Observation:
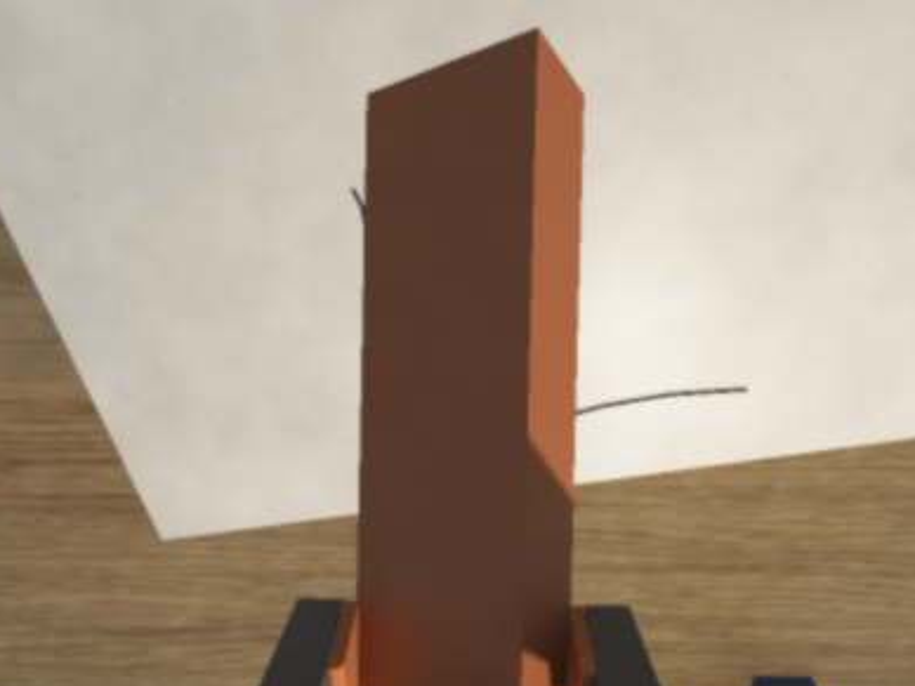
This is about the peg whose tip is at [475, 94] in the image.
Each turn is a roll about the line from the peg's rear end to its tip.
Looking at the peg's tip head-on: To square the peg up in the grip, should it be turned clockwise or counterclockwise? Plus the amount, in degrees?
counterclockwise, 31 degrees
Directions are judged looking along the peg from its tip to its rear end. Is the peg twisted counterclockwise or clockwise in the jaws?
clockwise
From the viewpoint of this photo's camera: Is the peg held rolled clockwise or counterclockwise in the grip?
counterclockwise
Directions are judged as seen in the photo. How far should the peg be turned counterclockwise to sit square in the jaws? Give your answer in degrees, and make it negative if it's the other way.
-31
